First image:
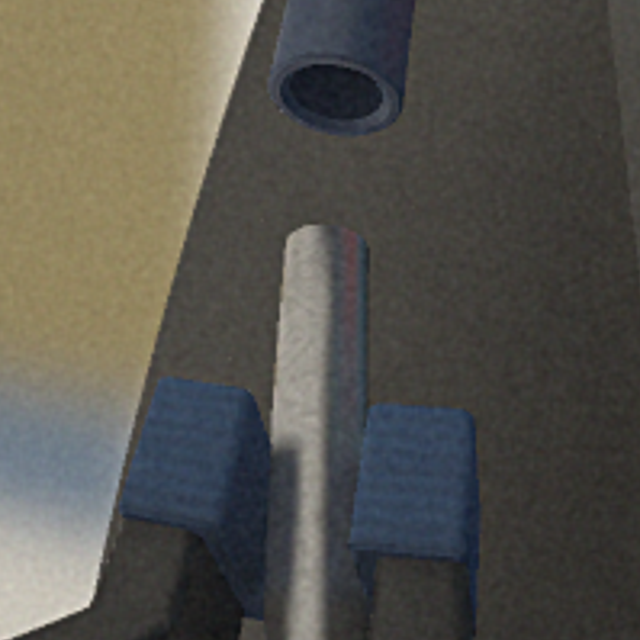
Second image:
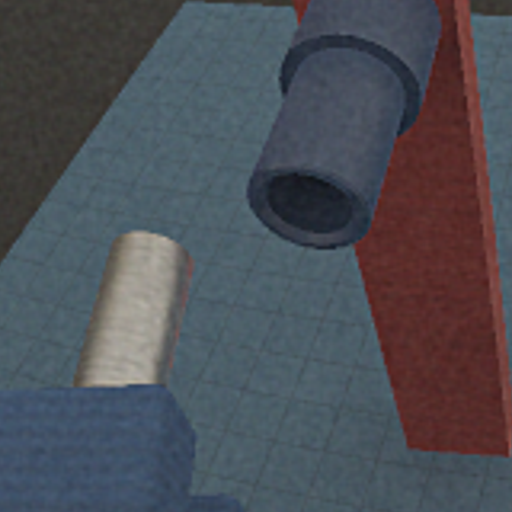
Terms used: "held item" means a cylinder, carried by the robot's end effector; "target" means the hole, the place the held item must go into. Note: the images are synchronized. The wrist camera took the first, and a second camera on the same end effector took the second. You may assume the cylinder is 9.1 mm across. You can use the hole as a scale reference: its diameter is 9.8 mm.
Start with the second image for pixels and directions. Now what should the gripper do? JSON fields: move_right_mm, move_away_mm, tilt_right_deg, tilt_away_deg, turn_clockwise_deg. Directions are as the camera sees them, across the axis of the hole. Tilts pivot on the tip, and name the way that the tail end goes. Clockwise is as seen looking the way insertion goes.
{"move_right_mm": 13.4, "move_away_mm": -6.1, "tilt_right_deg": -9, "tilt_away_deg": 0, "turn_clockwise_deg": 0}
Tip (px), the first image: (327, 249)
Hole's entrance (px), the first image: (334, 99)
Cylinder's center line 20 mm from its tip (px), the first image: (320, 412)
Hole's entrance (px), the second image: (307, 210)
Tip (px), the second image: (152, 257)
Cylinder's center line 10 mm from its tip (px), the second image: (132, 335)
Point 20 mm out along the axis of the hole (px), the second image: (253, 358)
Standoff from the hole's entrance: 1.0 cm
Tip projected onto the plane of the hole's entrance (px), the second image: (183, 193)
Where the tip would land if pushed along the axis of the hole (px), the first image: (337, 174)
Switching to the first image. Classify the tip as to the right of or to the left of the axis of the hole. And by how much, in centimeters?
0.2 cm right
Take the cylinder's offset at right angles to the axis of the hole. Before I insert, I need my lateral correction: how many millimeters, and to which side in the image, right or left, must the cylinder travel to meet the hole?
2 mm, left
